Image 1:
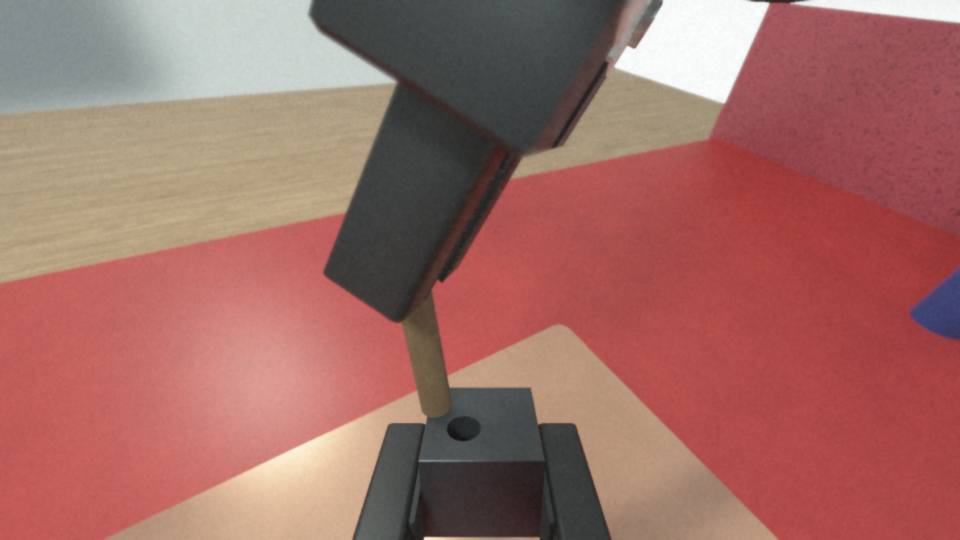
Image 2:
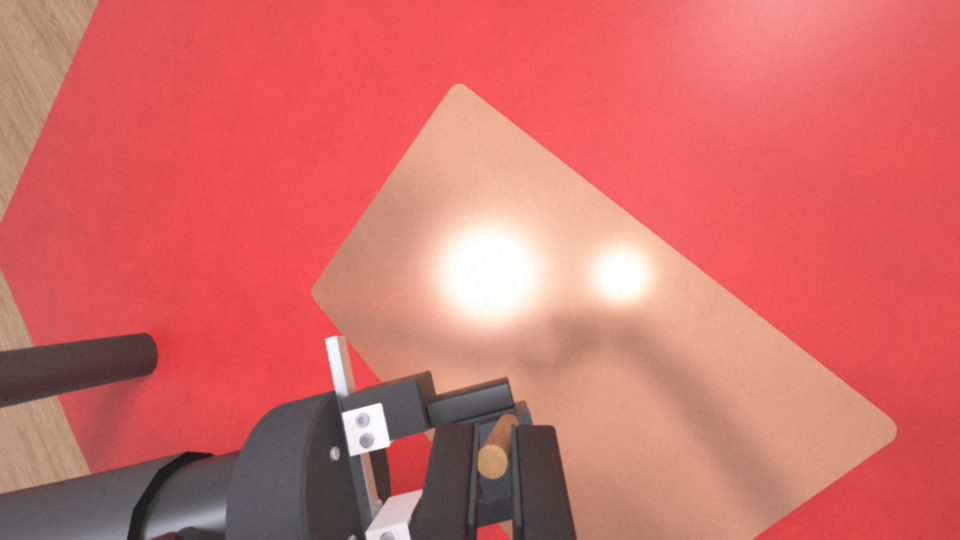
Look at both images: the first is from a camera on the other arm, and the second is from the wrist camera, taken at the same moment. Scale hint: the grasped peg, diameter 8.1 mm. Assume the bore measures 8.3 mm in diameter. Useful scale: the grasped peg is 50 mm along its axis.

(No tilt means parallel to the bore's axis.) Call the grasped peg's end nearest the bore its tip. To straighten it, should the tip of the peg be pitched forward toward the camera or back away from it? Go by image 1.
The tip should be pitched forward toward the camera.

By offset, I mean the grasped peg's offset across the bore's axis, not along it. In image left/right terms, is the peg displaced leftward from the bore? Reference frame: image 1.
Yes

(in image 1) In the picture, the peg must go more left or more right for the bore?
More right

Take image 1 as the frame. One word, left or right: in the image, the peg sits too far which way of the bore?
left

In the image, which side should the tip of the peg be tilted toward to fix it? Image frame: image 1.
Left

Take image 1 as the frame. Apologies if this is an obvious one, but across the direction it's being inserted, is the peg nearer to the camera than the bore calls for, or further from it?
further

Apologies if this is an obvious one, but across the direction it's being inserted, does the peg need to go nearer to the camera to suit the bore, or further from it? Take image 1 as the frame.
nearer
